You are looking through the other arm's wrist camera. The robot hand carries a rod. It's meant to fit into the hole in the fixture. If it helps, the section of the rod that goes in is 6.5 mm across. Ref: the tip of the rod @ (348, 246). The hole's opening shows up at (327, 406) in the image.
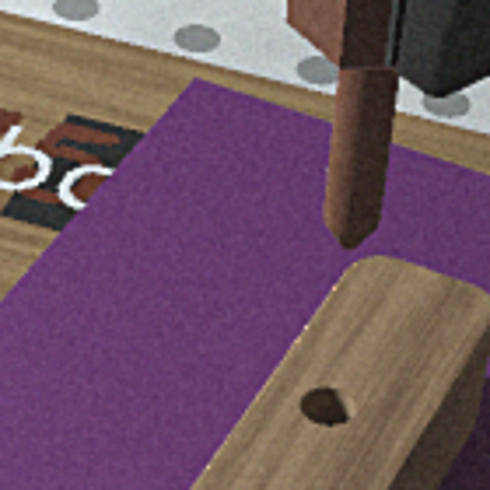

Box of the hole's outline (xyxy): [299, 387, 355, 426]
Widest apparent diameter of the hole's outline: 56 px
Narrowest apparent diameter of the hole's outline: 39 px
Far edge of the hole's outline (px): (329, 387)
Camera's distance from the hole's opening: 24.7 cm
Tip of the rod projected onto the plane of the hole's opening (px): (329, 405)
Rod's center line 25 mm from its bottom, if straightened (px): (371, 52)
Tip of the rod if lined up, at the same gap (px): (346, 247)
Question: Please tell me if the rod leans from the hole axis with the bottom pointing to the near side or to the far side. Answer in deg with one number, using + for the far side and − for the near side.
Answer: 0
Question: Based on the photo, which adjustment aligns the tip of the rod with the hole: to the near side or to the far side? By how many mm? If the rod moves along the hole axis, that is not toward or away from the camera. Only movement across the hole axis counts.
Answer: Near side, 0.2 mm
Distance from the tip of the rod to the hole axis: 0.2 mm
